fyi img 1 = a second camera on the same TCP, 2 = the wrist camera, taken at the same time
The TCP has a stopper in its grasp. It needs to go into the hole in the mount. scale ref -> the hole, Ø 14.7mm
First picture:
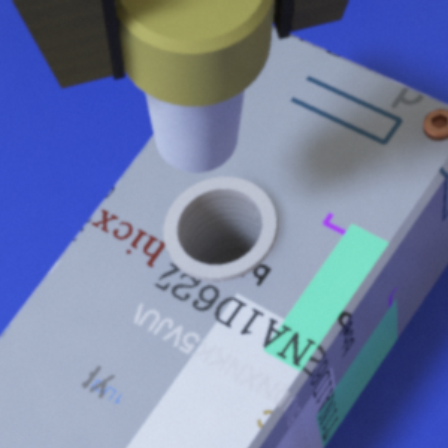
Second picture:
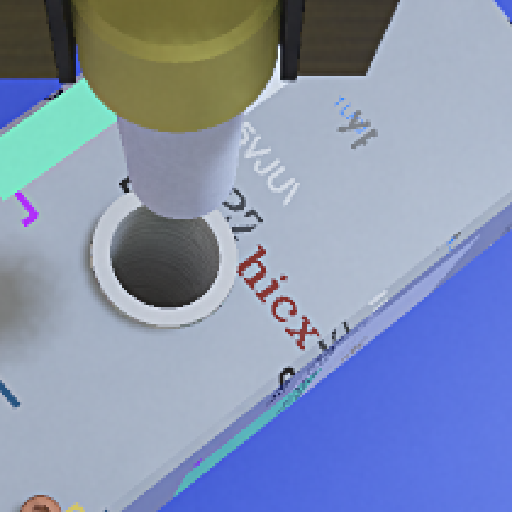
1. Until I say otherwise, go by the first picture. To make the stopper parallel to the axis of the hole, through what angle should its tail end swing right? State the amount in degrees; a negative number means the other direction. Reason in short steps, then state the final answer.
Tip at (196,135)
20 mm back along its center line: (193,51)
If it were straight, that would be at (167,42)
The difference has a component of 22.4 px right
At about 7.8 px/mm, that's 22.4 / 7.8 = 2.9 mm
Its tail end leans asin(2.9 / 20) = 8° that way, so its tip points left
=> -8
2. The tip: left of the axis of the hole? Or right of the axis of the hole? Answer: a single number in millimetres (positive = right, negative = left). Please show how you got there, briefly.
Tip at (196,135), hole at (219,226)
Gap along the axis ≈ 25.1 mm
Pushed straight in, it lands at (224,224)
Its miss has a component of 5.4 px right
Scale that way ≈ 5.91 px/mm
Offset = 5.4 / 5.91 = 0.9 mm
=> 0.9
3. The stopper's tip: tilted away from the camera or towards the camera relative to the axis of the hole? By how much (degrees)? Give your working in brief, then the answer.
If it were straight, the stopper would be seen about 37° from end-on
It's seen about 31° from end-on
Its tail end leans 37 - 31 = 6° towards the camera, so its tip points away from the camera
=> Away, 6°
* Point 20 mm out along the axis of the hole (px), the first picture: (197,158)
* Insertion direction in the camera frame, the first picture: [0.16, 0.32, 0.93]
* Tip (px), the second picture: (182,171)
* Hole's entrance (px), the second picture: (165,254)
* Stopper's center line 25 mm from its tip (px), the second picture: (177,28)
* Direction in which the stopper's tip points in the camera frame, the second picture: [-0.01, 0.25, 0.97]
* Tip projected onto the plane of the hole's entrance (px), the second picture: (158,254)
